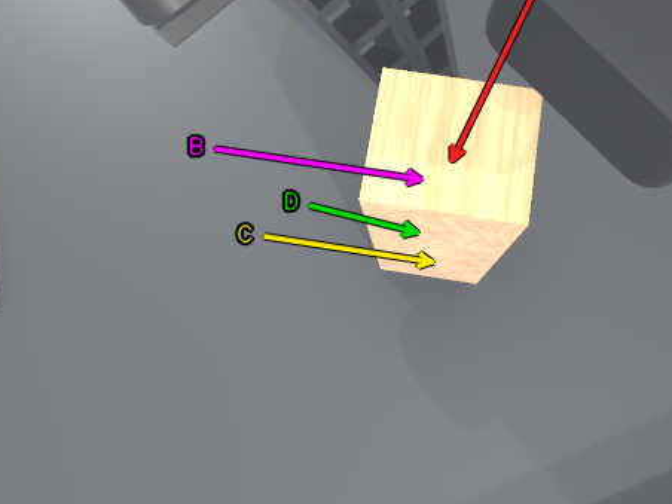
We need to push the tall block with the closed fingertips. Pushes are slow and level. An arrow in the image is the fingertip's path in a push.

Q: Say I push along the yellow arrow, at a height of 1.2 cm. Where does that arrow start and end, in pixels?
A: From (265, 236) to (431, 262)

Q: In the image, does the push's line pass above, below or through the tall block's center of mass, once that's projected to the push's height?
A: Below it

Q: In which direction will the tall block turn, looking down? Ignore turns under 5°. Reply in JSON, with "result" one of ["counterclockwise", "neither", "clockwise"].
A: {"result": "counterclockwise"}
